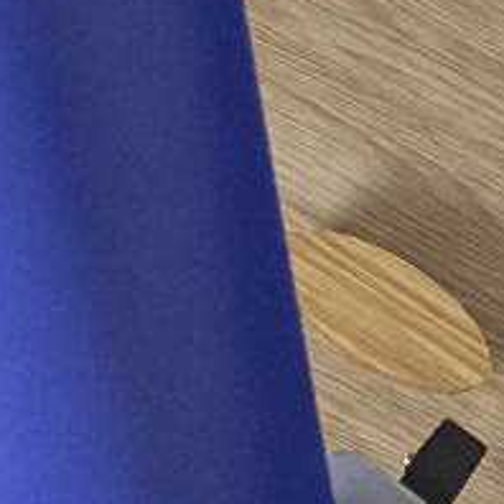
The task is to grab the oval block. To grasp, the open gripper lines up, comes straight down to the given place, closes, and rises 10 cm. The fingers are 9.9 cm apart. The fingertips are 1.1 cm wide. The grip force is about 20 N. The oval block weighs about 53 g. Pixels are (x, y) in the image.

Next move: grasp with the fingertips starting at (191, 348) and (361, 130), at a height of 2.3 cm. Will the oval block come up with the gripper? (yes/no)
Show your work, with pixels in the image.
Way in: clear.
The fingers overlap it by 1.3 cm from their tips.
They only catch its edge, so the first finger pushes it aside.
Answer: no
